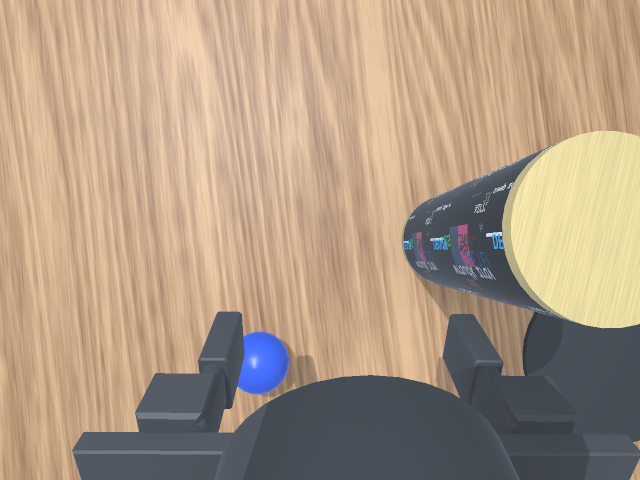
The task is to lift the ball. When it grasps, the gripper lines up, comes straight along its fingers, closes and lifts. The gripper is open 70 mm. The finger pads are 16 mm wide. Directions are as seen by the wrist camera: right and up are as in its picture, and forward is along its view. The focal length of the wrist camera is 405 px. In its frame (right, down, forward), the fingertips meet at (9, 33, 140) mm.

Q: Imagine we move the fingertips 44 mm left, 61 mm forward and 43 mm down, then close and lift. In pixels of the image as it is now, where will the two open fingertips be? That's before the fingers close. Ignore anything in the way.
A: (178, 392) and (319, 393)

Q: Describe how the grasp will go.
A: The fingers miss it, and close on air.
